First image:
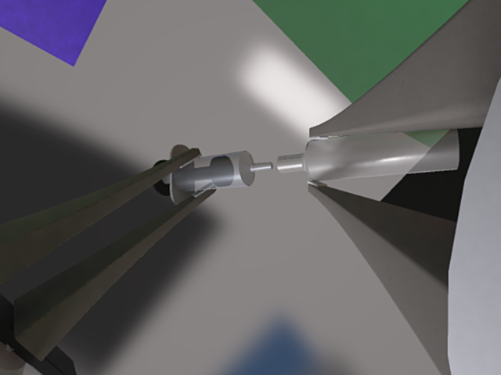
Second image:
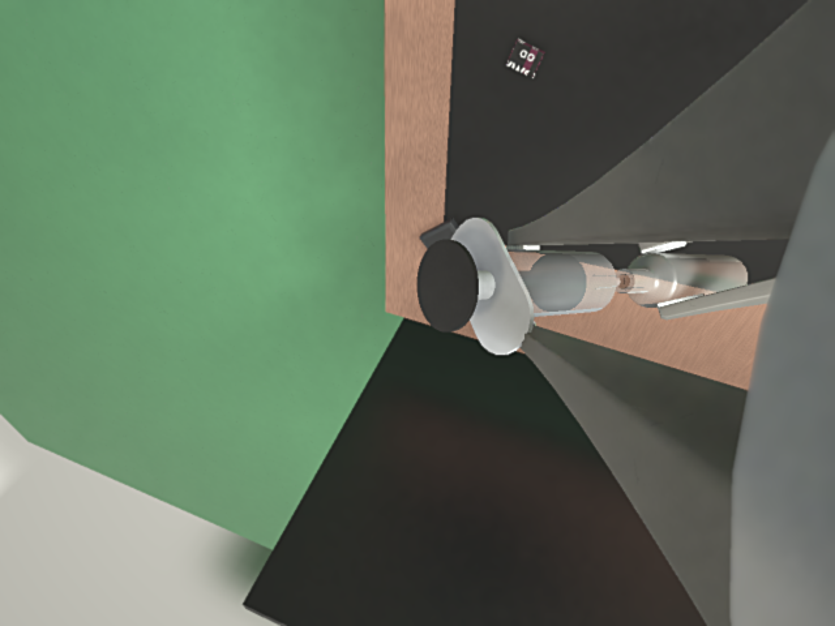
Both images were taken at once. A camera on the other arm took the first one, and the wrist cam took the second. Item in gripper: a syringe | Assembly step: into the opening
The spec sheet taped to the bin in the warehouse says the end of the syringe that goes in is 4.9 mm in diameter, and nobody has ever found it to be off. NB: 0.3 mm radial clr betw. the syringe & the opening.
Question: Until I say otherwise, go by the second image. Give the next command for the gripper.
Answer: It's lined up and straight, so slide it straight in.
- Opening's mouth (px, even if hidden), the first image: [280, 164]
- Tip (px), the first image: [271, 165]
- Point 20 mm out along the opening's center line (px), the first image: [247, 168]
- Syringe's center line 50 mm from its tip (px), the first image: [198, 174]
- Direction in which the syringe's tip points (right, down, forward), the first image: [0.89, -0.07, -0.45]
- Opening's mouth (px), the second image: [623, 281]
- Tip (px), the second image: [615, 281]
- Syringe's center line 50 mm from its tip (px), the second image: [518, 284]
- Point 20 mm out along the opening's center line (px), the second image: [589, 282]
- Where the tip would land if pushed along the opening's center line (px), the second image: [623, 281]
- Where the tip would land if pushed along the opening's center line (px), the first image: [280, 164]
